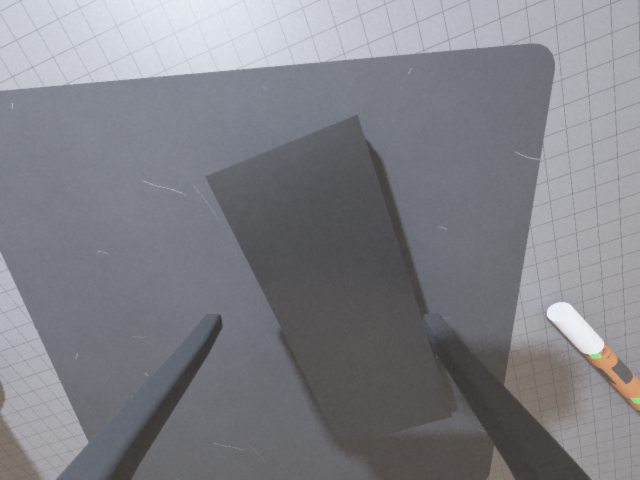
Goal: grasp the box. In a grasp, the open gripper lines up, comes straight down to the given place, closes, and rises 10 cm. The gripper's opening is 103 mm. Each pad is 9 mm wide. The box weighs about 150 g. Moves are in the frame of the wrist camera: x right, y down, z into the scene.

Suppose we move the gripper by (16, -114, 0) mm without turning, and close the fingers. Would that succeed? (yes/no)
no

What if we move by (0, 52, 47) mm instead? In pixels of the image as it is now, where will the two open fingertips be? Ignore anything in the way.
(245, 380) and (398, 380)

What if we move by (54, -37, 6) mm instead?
(327, 248) and (521, 248)

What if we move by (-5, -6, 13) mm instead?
(221, 304) and (405, 303)
